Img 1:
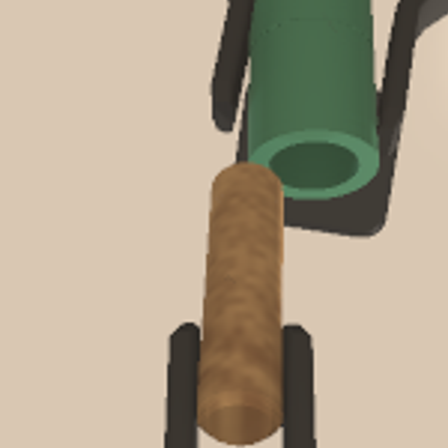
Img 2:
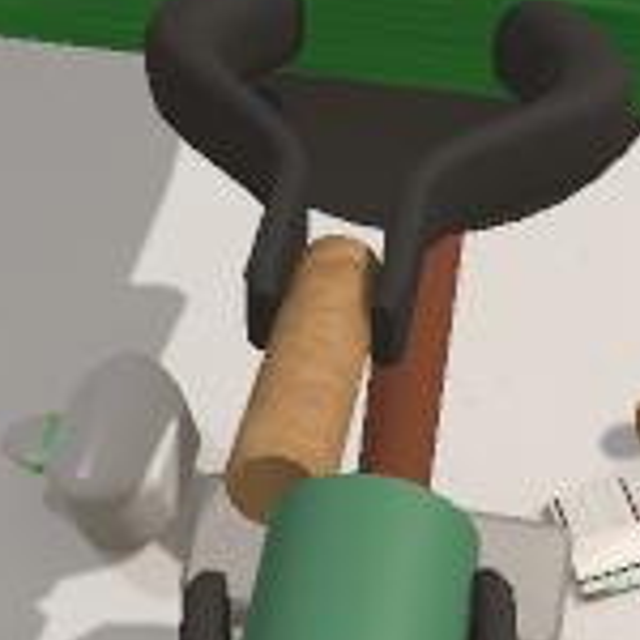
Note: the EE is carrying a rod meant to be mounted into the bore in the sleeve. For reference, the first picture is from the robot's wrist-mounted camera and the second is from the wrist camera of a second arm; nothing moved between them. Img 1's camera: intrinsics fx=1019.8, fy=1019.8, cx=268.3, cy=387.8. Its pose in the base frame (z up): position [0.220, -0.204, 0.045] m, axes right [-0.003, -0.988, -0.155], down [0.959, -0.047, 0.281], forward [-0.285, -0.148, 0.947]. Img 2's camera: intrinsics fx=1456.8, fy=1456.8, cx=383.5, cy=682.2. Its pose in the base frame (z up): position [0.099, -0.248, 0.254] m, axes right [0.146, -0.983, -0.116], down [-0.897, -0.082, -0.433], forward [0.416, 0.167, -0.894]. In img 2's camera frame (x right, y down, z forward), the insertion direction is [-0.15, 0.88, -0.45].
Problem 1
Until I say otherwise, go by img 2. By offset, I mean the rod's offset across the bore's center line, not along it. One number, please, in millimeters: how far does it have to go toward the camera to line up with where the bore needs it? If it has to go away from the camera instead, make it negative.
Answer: +1.8 mm
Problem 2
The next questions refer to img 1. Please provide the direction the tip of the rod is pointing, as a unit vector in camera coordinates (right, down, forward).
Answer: [0.01, -0.77, 0.63]
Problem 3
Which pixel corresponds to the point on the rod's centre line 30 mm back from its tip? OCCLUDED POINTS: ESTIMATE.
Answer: [240, 369]
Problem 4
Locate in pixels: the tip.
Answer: [247, 186]
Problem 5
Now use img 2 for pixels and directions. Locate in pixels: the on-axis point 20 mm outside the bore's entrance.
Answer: [411, 336]
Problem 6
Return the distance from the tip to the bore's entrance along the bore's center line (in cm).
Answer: 0.33 cm
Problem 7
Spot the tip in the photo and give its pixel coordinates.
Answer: [276, 491]
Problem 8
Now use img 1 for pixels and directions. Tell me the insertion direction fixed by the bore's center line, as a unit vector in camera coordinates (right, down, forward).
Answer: [0.00, -0.95, 0.32]
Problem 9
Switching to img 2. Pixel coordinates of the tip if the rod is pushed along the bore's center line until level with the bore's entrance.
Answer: [268, 526]
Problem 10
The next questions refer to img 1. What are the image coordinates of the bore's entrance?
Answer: [313, 166]
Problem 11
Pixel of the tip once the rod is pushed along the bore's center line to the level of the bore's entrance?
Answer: [247, 163]
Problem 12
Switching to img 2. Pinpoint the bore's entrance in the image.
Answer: [374, 536]
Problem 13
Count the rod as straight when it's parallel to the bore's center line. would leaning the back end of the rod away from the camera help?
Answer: no
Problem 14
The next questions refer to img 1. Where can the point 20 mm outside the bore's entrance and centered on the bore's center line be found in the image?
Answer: [316, 312]
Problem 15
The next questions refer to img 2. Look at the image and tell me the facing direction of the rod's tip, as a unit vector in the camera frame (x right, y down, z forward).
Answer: [-0.11, 0.67, -0.74]
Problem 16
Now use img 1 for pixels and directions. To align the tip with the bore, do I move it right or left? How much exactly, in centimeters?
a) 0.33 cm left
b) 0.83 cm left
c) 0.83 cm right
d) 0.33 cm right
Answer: c
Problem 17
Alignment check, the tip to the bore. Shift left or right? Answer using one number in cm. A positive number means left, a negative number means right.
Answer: -0.83
